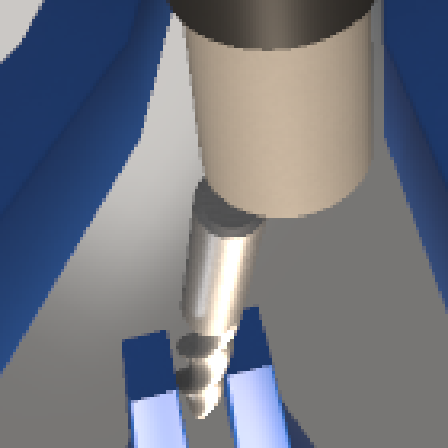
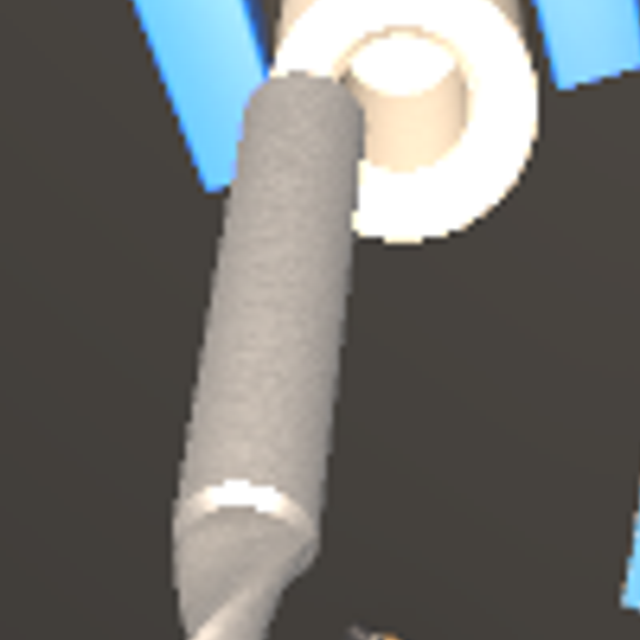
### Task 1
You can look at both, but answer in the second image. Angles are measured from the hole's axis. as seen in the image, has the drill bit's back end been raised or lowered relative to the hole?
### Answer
it's been lowered.
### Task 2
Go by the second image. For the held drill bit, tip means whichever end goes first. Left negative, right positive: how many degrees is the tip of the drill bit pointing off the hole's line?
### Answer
4°
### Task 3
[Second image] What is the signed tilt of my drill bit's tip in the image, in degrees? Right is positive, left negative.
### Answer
4°
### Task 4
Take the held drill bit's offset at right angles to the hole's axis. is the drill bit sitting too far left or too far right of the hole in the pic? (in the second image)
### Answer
too far left
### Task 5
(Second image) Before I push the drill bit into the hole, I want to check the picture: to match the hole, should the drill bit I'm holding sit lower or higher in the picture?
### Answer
lower
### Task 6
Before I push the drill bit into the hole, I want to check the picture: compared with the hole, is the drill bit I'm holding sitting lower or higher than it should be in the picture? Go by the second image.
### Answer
higher
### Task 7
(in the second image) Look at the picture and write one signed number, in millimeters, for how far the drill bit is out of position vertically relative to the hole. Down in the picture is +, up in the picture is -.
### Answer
-0.9 mm
